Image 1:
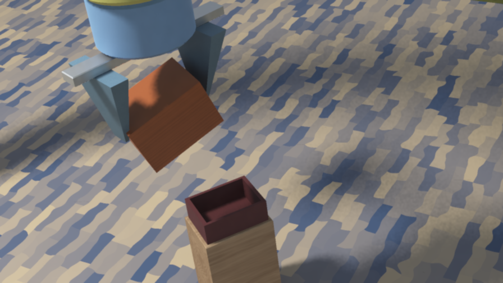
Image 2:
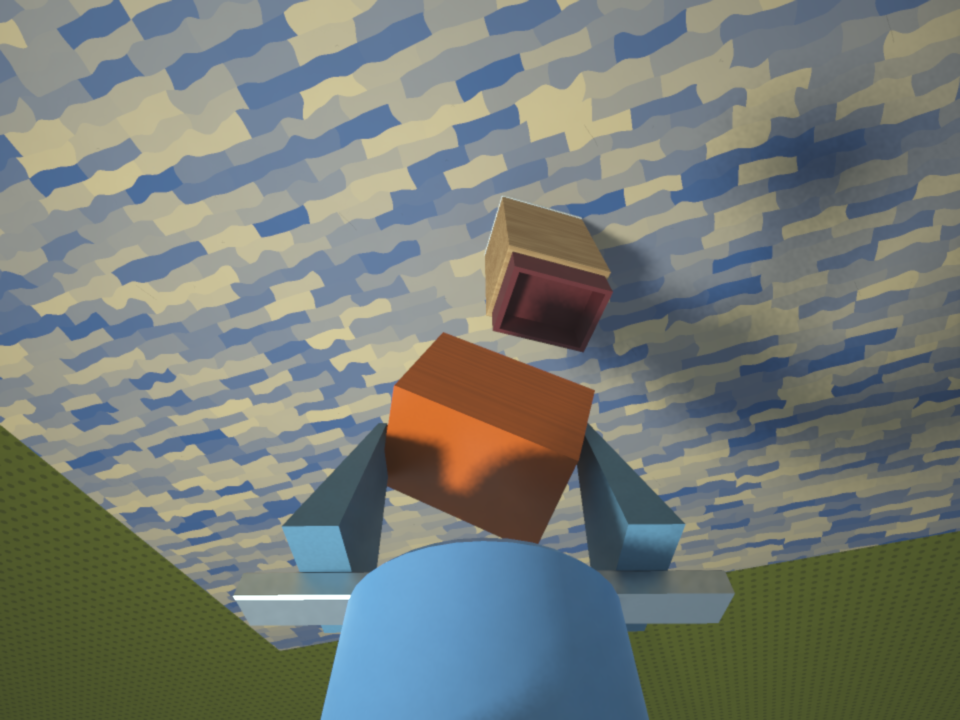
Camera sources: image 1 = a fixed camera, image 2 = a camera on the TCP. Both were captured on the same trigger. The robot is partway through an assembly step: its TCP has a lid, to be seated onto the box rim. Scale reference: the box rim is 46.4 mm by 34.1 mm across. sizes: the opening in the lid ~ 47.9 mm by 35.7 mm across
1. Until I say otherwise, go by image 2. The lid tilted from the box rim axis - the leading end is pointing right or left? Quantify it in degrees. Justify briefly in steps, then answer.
Leading end at (502, 406)
30 mm back along its center line: (472, 464)
If it were straight, that would be at (506, 474)
The difference has a component of 31.8 px left
At about 3.48 px/mm, that's 31.8 / 3.48 = 9.1 mm
Its rear end leans asin(9.1 / 30) = 18° that way, so its leading end points right
Answer: Right, 18°

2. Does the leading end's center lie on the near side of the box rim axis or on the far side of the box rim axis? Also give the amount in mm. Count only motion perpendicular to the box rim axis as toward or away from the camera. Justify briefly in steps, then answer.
Image 2: leading end at (502, 406), box rim at (551, 311)
Image 1: leading end at (177, 132), box rim at (224, 199)
Let g be the gap along the axis, d the offset away from image 2's camera, and s the offset to the right in image 2
s ≈ -24.5 mm
In image 2 it looks 26.5 mm out along the axis: 0.5 g + 0.86 d + 0.1 s = 26.5
In image 1 it looks 45.9 mm out along the axis: 0.78 g - 0.44 d + 0.44 s = 45.9
Solving: g = 69.0 mm, d = -6.5 mm
Answer: Near side, 6.5 mm

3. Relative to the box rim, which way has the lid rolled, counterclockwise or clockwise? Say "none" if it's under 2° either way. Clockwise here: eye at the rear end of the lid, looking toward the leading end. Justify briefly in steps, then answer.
Across its leading end, its midline runs from (433, 378) to (574, 435)
Matched to the box rim, that would run from (434, 375) to (573, 438)
So it's rolled about 3° counterclockwise
Answer: Counterclockwise

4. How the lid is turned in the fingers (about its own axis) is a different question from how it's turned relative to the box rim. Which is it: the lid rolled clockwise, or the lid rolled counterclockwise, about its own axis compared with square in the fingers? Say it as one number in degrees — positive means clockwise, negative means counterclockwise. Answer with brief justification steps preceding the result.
Across its leading end, its midline runs from (433, 378) to (574, 435)
Square in the fingers, that would run from (432, 393) to (578, 420)
So it's rolled about 14° clockwise
Answer: 14

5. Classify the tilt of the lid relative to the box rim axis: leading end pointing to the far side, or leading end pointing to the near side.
Far side

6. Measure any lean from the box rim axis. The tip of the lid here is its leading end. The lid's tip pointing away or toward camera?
away

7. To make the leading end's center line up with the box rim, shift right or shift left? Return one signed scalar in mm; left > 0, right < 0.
-24.5

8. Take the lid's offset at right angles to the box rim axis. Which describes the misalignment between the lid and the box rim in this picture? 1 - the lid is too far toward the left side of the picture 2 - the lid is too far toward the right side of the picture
1

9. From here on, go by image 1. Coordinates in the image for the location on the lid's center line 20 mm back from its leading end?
(162, 110)

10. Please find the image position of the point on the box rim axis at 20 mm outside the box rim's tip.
(221, 176)

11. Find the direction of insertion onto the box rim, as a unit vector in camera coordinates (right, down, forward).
[0.11, 0.82, 0.57]

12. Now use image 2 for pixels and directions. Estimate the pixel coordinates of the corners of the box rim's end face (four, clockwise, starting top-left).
(514, 266), (613, 291), (583, 352), (492, 331)

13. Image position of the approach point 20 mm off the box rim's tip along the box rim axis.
(557, 334)

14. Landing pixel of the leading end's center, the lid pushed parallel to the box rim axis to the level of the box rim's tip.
(496, 308)

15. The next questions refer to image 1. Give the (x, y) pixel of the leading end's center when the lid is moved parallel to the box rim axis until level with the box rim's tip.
(194, 217)

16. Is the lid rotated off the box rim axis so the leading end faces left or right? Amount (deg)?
Right, 19°

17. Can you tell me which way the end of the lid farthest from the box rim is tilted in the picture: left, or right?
Left

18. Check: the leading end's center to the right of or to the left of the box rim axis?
Left

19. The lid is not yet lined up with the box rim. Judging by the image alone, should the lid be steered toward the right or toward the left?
Toward the right
